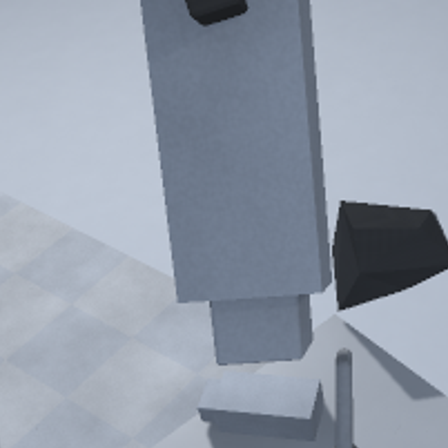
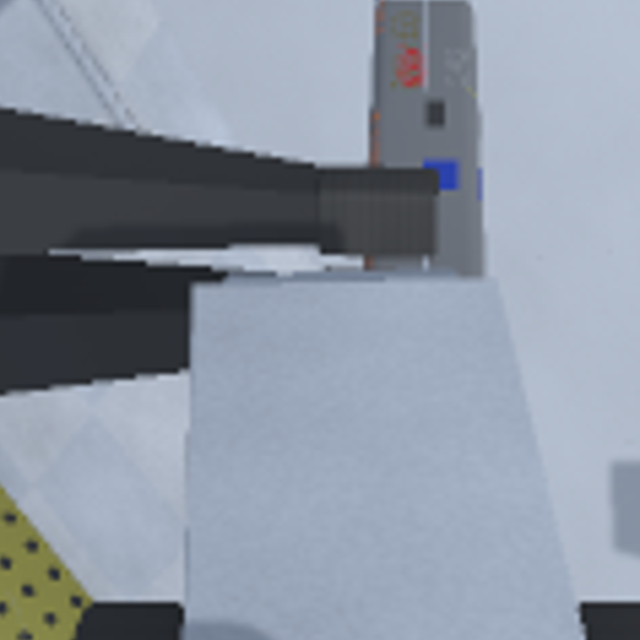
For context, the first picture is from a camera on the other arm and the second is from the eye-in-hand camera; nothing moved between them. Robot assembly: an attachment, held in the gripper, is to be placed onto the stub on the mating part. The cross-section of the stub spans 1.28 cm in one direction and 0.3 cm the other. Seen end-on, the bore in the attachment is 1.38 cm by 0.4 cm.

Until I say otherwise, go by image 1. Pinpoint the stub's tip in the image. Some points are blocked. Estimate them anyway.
(343, 354)

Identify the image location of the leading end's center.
(268, 352)

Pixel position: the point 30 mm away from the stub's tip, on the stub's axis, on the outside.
(342, 187)

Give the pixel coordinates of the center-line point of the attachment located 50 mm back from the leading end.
(238, 45)

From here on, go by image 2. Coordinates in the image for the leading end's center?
(341, 330)

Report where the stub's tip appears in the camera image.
(423, 418)

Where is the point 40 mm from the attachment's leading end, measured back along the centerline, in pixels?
(363, 555)

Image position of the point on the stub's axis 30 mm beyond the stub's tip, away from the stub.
(422, 600)

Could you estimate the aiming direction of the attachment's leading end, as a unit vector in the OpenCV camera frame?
[-0.07, -0.55, 0.83]

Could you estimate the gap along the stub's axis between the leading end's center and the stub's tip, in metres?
0.0024 m

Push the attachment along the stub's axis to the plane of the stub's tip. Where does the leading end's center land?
(342, 317)

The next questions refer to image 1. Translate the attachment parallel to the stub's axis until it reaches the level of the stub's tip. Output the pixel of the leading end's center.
(269, 365)

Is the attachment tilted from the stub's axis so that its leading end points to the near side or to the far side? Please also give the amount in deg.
near side, 5°

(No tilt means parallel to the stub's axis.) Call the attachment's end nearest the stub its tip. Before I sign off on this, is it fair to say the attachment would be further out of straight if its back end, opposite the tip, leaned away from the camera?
Yes

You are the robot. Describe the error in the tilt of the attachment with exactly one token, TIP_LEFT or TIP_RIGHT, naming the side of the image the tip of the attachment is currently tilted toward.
TIP_RIGHT

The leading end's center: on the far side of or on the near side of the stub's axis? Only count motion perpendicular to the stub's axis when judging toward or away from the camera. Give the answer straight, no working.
near side

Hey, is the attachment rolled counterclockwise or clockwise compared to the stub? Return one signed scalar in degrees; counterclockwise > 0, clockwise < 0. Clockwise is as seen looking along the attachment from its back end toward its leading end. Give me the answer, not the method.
-1

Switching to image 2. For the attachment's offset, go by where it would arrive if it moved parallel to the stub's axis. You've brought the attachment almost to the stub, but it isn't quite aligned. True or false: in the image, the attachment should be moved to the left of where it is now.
False

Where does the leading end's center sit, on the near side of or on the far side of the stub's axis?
near side
